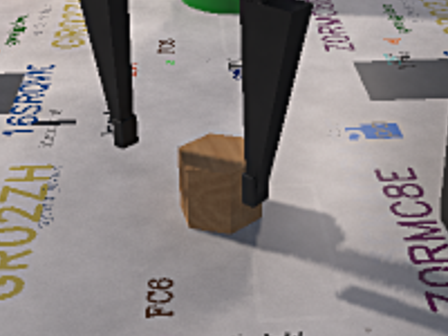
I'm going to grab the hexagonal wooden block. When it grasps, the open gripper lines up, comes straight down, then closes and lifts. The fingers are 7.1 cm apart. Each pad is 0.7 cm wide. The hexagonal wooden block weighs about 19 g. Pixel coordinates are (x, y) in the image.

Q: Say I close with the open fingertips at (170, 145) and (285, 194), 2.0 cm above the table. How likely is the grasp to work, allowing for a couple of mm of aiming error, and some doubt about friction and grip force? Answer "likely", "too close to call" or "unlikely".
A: likely
